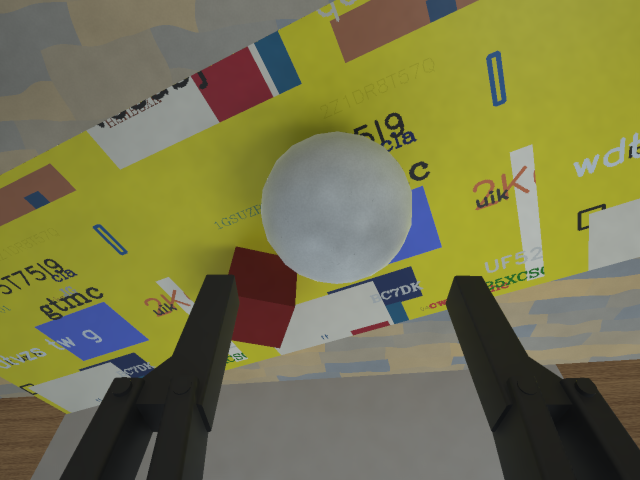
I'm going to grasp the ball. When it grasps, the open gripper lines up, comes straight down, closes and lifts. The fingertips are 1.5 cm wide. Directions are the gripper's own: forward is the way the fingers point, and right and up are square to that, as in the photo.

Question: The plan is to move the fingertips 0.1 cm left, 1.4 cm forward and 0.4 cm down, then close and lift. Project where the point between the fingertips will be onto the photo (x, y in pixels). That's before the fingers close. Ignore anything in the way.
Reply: (339, 271)

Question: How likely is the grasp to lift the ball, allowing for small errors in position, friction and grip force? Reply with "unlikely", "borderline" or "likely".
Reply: unlikely
